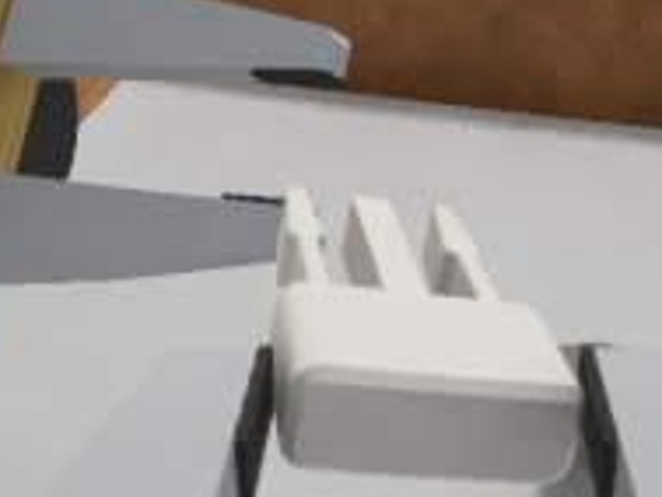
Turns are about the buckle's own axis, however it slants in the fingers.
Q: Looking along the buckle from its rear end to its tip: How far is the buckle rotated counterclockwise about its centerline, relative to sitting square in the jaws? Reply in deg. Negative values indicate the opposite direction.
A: -12

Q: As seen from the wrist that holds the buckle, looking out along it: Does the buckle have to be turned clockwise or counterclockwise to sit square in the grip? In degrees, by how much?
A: 12 degrees counterclockwise

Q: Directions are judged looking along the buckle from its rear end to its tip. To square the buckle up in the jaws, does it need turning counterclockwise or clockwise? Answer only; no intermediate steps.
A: counterclockwise
